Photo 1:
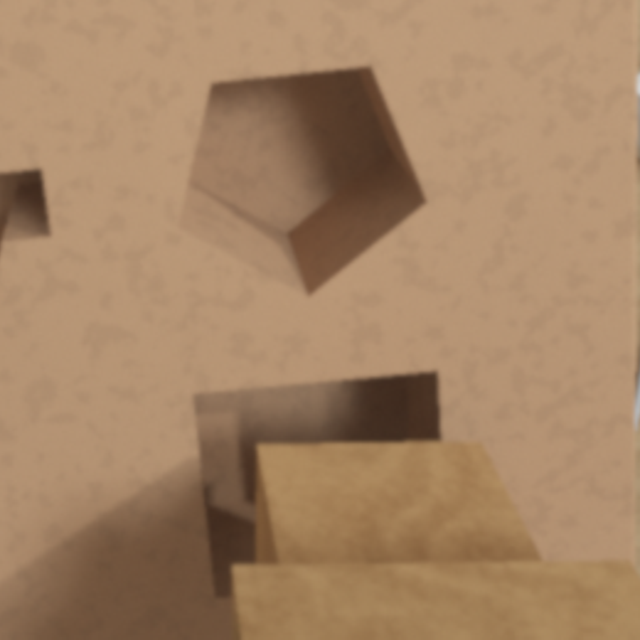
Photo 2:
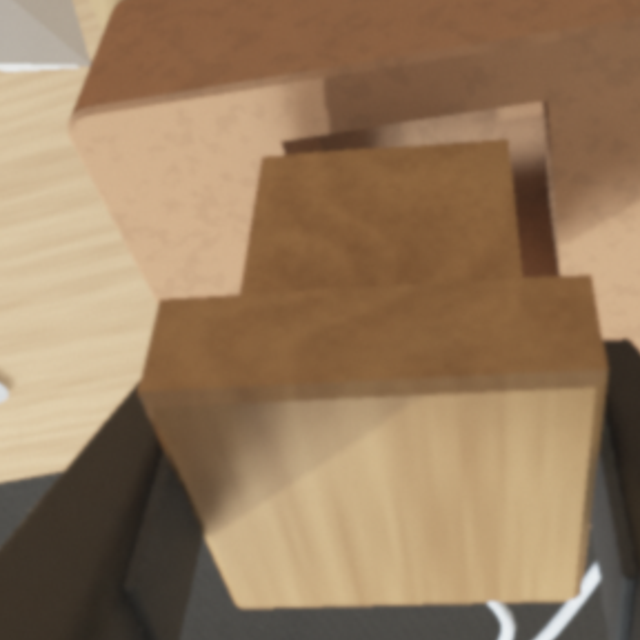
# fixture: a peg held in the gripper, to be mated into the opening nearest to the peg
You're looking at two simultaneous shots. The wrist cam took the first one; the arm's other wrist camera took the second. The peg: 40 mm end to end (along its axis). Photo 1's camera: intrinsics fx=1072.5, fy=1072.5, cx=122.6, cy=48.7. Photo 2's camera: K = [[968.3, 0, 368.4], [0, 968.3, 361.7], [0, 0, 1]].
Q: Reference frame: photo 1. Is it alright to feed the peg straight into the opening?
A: Not yet. Twist the peg 5 deg anticlockwise, as seen from its tail end. Shift the peg 3.4 mm to the left and 4.0 mm toward the viewer. Then push it straight in.
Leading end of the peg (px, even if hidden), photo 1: (363, 531)
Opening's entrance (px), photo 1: (323, 488)
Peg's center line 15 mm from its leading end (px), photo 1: (390, 622)
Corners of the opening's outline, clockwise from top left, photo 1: (192, 393), (438, 370), (447, 578), (214, 598)
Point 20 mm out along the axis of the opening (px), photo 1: (353, 602)
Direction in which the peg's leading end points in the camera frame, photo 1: [0.01, -0.25, 0.97]
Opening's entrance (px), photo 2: (431, 222)
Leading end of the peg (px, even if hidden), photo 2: (394, 233)
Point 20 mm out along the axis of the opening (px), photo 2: (433, 339)
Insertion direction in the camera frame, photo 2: [0.03, -0.76, 0.65]
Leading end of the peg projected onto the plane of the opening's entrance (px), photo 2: (395, 207)
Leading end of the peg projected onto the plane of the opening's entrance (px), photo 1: (355, 507)
